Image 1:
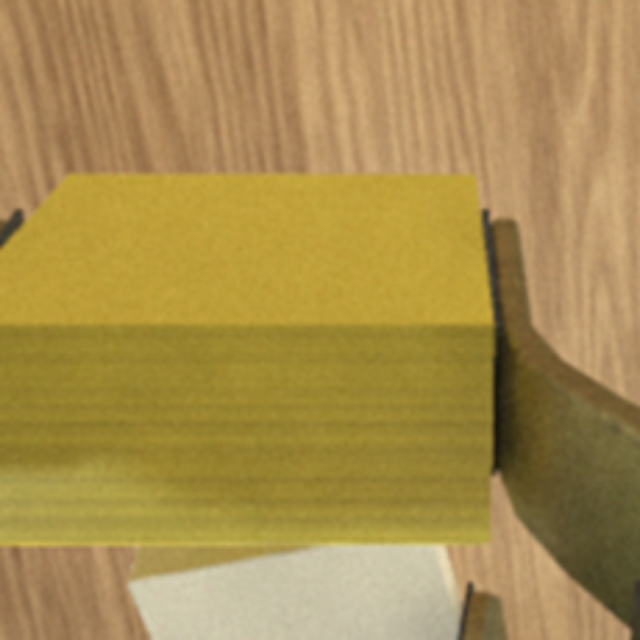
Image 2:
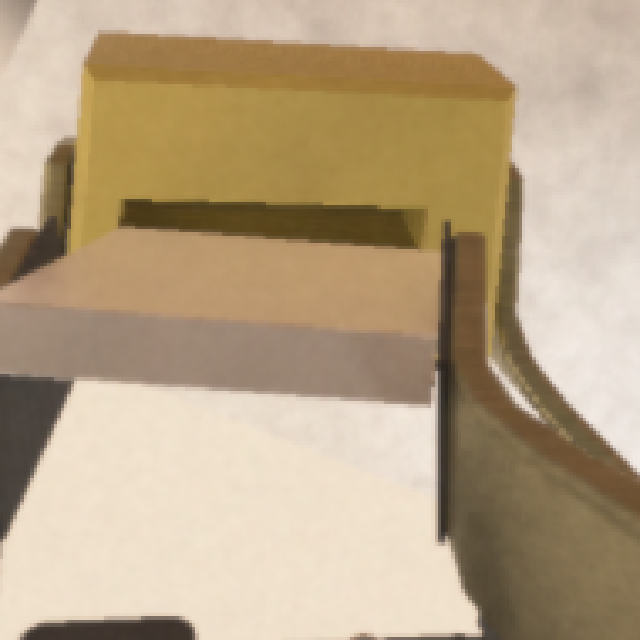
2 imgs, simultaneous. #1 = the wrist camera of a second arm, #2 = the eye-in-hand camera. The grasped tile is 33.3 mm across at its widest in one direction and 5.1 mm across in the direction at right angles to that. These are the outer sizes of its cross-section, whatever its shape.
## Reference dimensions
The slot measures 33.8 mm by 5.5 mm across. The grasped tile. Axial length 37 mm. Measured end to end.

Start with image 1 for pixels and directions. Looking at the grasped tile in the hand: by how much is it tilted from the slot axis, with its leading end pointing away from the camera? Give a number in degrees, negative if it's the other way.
-7

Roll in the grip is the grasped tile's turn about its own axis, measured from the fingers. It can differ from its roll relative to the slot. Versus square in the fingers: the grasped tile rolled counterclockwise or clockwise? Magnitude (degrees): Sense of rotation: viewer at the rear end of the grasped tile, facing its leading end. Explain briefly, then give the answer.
Across its leading end, its midline runs from (132, 561) to (428, 506)
Square in the fingers, that would run from (135, 553) to (427, 515)
So it's rolled about 4° clockwise
Answer: Clockwise, 4 deg

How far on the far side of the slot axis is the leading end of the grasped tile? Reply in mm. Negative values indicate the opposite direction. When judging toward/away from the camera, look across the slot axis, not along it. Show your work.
Image 1: leading end at (279, 534), slot at (276, 437)
Image 2: leading end at (281, 264), slot at (275, 228)
Let g be the gap along the axis, d the offset away from image 1's camera, and s the offset to the right in image 1
s ≈ 0.0 mm
In image 1 it looks 9.7 mm out along the axis: 0.82 g - 0.57 d = 9.7
In image 2 it looks 3.7 mm out along the axis: 0.32 g - 0.87 d - 0.38 s = 3.7
Solving: g = 11.9 mm, d = 0.1 mm
Answer: +0.1

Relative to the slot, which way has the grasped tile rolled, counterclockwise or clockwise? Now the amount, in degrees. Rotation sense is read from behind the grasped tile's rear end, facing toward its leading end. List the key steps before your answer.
Across its leading end, its midline runs from (132, 561) to (428, 506)
Matched to the slot, that would run from (132, 561) to (428, 506)
So it's rolled about 0°
Answer: 0 deg
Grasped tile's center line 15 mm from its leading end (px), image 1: (314, 630)
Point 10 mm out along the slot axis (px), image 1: (278, 519)
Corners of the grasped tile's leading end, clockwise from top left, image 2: (121, 226), (446, 251), (442, 302), (116, 277)
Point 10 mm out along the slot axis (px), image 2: (280, 258)
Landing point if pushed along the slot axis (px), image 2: (275, 227)
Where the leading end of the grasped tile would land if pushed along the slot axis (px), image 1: (276, 437)

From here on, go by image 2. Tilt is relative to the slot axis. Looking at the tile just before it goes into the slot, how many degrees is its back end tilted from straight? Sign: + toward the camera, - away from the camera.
+12°
